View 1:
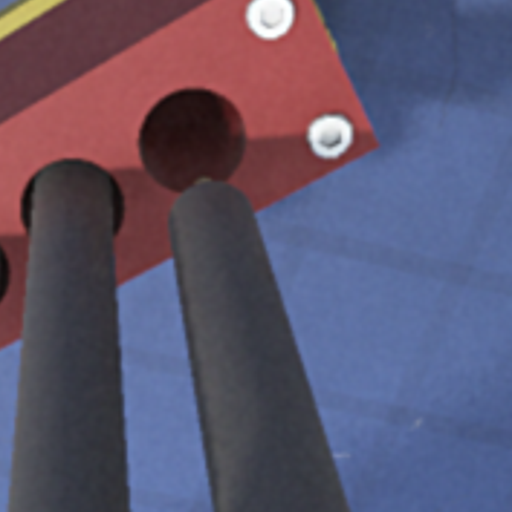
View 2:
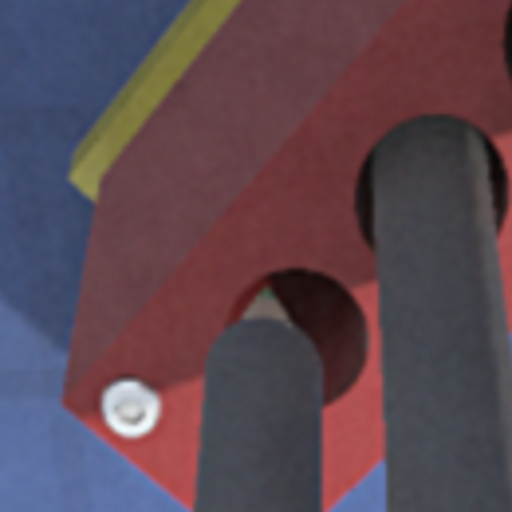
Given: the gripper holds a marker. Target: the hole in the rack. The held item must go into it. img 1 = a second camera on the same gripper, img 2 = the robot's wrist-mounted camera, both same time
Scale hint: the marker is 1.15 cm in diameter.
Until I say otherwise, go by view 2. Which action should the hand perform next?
Shift the marker 3.3 mm right and 4.8 mm away from the camera. Then slide it straight in.
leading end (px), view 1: (201, 180)
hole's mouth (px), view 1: (192, 141)
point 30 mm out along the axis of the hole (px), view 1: (211, 220)
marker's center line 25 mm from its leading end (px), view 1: (217, 248)
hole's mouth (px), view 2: (296, 342)
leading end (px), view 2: (266, 295)
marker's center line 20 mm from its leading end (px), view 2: (262, 396)
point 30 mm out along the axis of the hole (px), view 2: (294, 500)
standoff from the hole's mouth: 0.1 mm
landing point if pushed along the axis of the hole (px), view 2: (266, 294)
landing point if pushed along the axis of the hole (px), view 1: (201, 180)
